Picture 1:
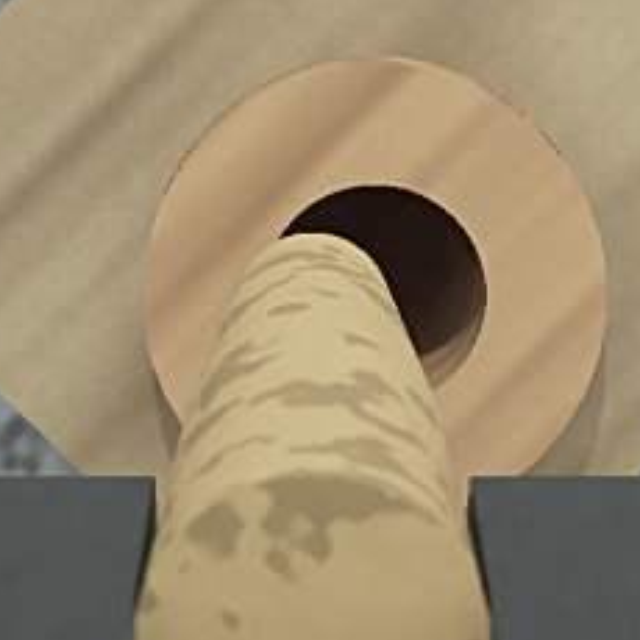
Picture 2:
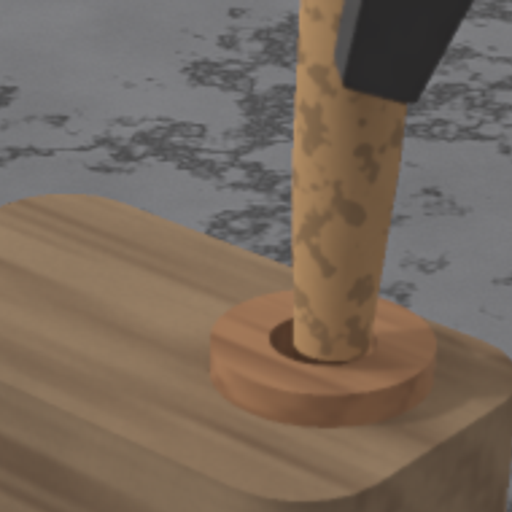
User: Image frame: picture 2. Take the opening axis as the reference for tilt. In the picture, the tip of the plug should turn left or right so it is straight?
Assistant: right
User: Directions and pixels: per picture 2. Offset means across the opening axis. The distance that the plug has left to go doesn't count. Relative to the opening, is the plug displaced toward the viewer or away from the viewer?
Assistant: Toward the viewer
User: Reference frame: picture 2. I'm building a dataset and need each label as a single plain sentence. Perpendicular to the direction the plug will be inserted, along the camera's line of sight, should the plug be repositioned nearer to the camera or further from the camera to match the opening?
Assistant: It should be repositioned further from the camera.
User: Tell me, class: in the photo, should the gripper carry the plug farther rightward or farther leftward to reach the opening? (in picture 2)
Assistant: It should carry it farther leftward.
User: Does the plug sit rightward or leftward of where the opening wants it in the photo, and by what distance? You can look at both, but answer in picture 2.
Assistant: Rightward, 0.9 mm
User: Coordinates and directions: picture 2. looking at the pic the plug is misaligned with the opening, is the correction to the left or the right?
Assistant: to the left
